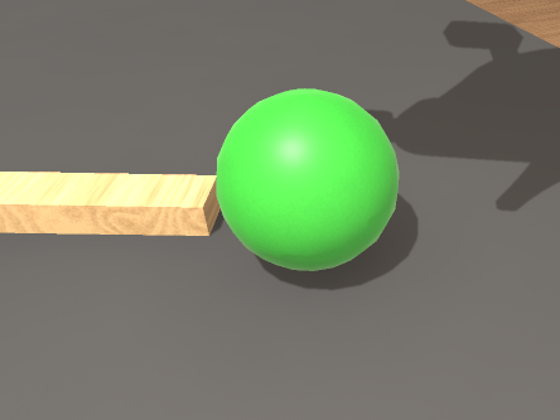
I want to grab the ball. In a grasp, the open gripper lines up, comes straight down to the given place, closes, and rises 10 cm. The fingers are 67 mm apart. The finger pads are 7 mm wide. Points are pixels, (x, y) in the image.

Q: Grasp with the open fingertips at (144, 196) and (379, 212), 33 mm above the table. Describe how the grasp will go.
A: It slips out as the fingers close.
